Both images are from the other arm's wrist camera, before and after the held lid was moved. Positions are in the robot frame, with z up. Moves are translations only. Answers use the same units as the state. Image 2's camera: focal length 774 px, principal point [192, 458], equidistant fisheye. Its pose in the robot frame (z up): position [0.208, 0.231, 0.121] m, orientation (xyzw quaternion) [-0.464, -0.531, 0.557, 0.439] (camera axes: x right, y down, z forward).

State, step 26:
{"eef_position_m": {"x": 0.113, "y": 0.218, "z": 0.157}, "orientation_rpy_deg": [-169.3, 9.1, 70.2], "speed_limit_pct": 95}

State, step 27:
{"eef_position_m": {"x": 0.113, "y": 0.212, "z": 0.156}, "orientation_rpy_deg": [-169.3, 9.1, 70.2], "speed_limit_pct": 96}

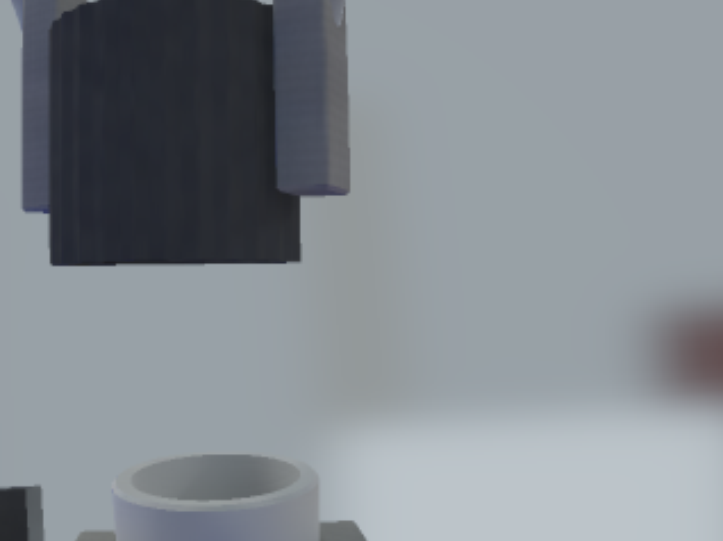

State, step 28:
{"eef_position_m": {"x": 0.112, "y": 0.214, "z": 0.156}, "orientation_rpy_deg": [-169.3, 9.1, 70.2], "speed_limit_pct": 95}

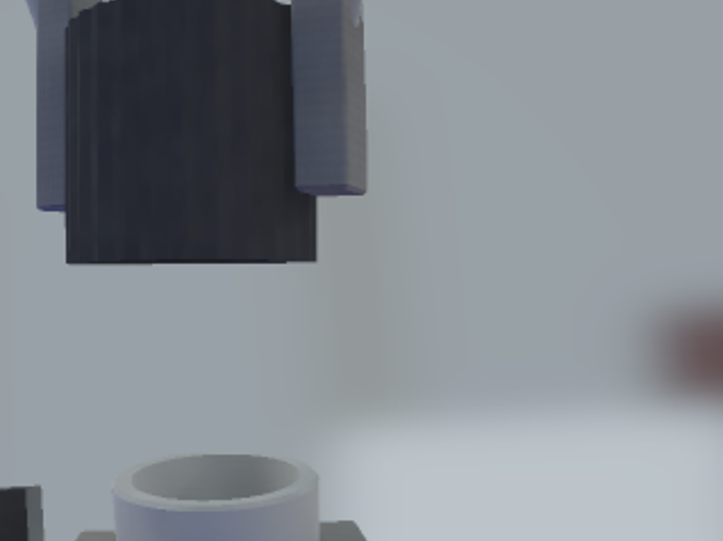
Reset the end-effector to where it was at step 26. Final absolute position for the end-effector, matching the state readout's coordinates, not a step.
{"x": 0.113, "y": 0.218, "z": 0.157}

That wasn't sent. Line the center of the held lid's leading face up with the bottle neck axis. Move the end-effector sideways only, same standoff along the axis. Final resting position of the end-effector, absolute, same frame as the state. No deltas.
{"x": 0.113, "y": 0.216, "z": 0.156}
